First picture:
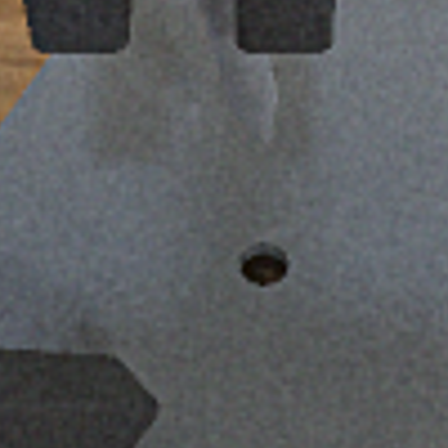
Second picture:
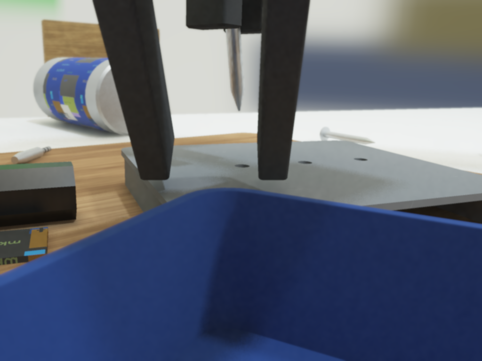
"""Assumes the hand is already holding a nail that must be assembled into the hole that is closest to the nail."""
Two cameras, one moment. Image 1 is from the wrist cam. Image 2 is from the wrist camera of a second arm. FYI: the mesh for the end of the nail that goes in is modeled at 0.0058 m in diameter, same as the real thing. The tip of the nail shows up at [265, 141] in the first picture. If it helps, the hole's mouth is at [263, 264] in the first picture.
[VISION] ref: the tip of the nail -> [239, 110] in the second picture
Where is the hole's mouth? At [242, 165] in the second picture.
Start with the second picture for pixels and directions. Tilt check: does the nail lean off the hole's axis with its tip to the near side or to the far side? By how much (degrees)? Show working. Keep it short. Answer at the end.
If it were straight, the nail would be seen about 85° from end-on
It's seen about 78° from end-on
Its back end leans 85 - 78 = 7° to the near side, so its tip points to the far side
So: far side, 7°
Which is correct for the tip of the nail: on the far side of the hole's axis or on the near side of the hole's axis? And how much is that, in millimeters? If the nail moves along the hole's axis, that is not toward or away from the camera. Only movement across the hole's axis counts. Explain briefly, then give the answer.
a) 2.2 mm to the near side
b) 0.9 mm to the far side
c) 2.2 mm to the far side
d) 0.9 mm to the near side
The second picture: tip at [239, 110], hole at [242, 165]
The first picture: tip at [265, 141], hole at [263, 264]
Let g be the gap along the axis, d the offset away from the second picture's camera, and s the offset to the right in the second picture
s ≈ -2.0 mm
In the second picture it looks 22.7 mm out along the axis: 0.98 g + 0.21 d = 22.7
In the first picture it looks 0.3 mm across the axis (right is positive): 0.75 d + 0.66 s = 0.3
Solving: g = 22.7 mm, d = 2.2 mm
So: c
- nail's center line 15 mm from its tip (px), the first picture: [243, 63]
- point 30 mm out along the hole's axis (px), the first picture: [263, 125]
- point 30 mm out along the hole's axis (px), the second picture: [244, 93]
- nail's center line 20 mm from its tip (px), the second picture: [235, 61]
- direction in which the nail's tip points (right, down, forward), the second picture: [0.08, 0.93, 0.35]
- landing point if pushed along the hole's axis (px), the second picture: [237, 164]
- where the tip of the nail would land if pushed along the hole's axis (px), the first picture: [265, 244]
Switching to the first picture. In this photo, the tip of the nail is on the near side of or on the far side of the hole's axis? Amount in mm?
far side, 3.0 mm
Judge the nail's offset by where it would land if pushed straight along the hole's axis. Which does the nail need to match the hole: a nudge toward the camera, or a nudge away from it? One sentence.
It needs a nudge toward the camera.
